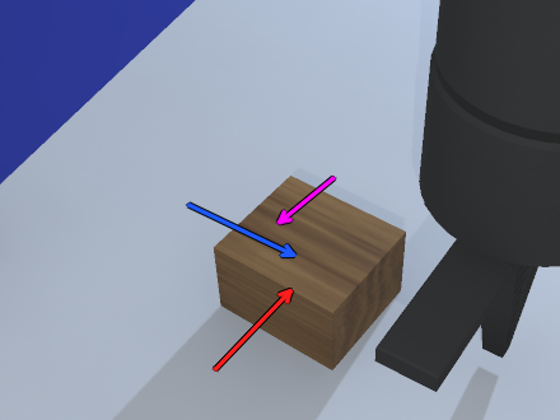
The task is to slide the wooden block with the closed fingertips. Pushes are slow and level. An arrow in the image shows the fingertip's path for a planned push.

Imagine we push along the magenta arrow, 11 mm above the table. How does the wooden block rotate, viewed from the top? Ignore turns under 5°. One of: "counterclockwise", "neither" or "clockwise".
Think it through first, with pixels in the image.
The push goes from (333, 178) to (279, 222).
In the image, it goes mostly left.
The center of mass is at (310, 269). Projected to the push's height, it's at (310, 275).
The push's line passes above the center of mass.
Pushing left, above the center of mass, turns it counterclockwise.
Answer: counterclockwise
